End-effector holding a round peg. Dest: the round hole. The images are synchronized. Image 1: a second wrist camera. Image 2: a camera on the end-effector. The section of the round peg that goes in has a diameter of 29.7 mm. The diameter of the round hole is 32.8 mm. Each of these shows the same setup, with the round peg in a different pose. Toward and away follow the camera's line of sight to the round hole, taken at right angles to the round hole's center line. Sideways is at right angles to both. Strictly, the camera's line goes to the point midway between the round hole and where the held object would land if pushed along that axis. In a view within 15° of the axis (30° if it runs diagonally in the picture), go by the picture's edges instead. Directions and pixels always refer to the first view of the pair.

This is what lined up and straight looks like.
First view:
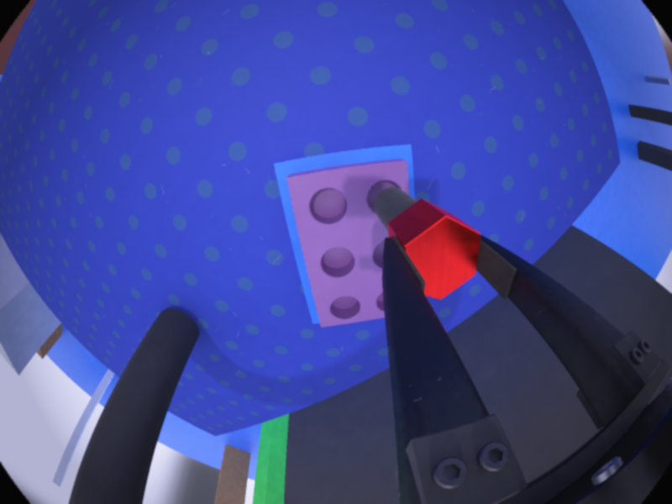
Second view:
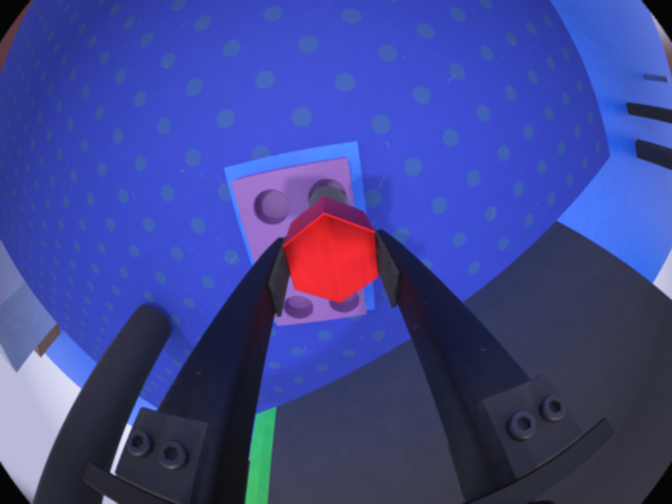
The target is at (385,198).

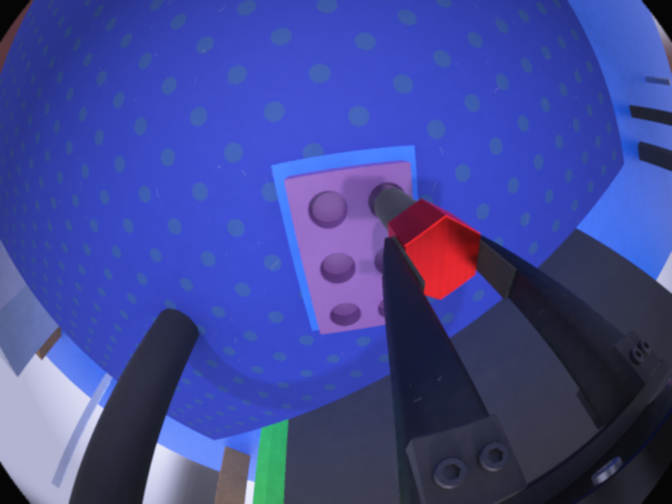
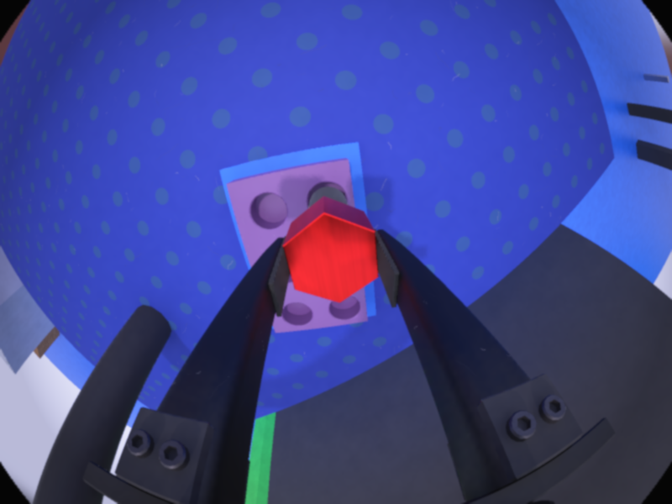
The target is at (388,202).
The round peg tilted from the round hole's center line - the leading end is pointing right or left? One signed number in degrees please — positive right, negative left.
0
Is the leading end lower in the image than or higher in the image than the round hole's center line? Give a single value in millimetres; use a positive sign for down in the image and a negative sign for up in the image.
0.2
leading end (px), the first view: (391,205)

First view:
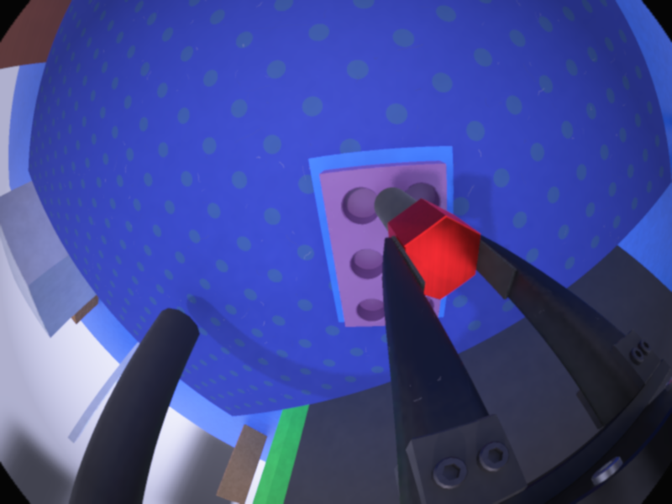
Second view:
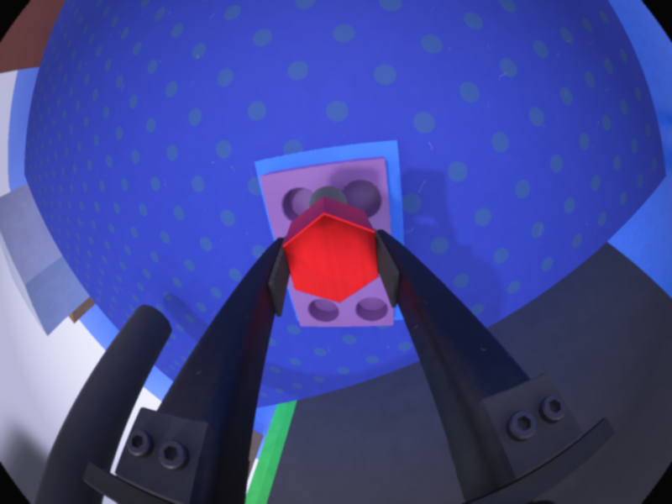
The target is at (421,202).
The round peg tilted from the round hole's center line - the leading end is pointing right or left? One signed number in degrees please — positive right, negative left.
-11
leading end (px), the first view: (391,205)

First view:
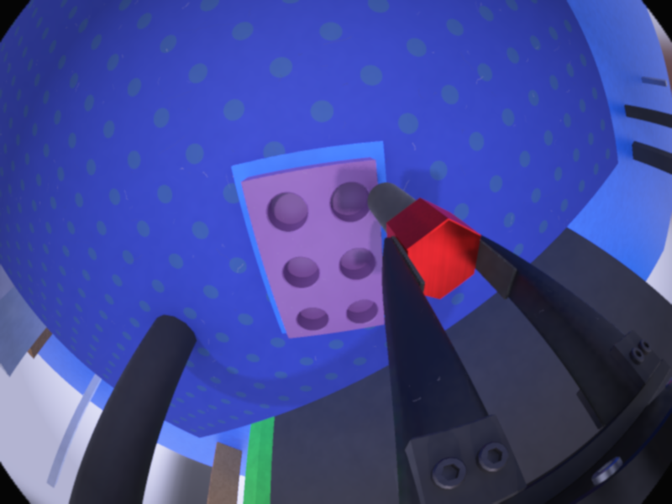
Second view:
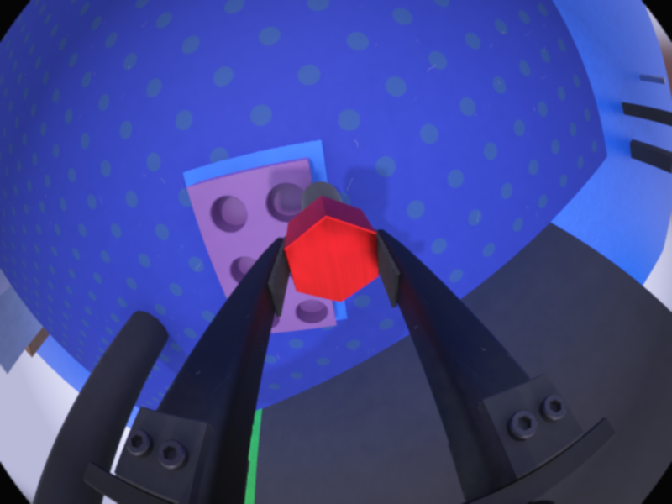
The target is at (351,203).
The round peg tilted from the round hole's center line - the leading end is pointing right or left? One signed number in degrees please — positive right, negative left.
-2
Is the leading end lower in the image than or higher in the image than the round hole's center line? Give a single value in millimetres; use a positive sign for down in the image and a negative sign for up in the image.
-2.7
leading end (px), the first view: (385,200)

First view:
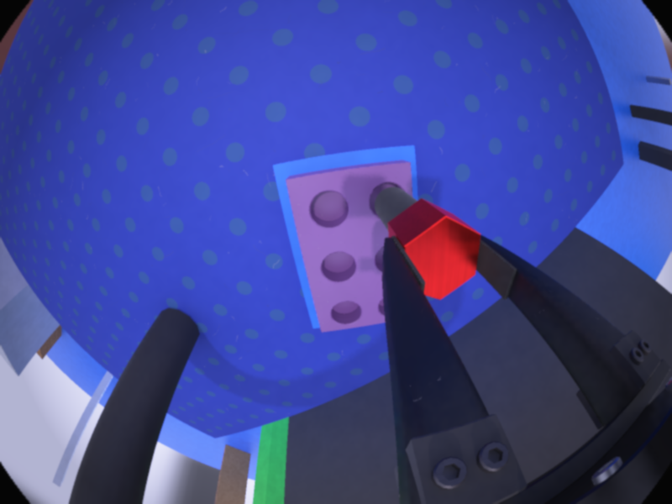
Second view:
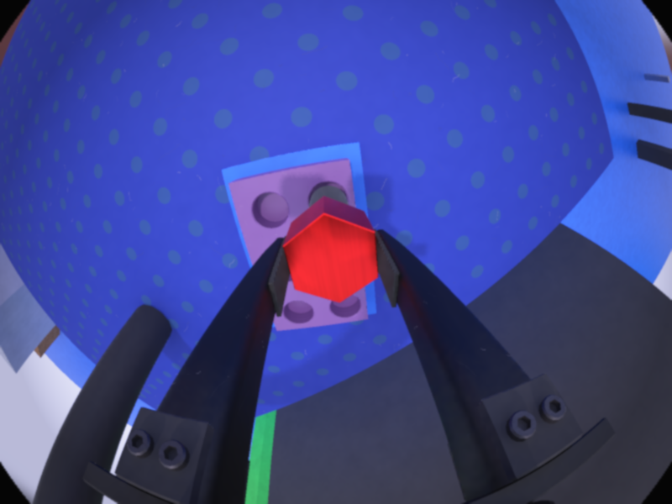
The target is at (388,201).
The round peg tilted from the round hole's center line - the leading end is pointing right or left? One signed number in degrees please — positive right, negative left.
0
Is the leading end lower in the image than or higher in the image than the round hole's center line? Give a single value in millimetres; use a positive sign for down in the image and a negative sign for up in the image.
-0.9
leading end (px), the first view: (392,204)
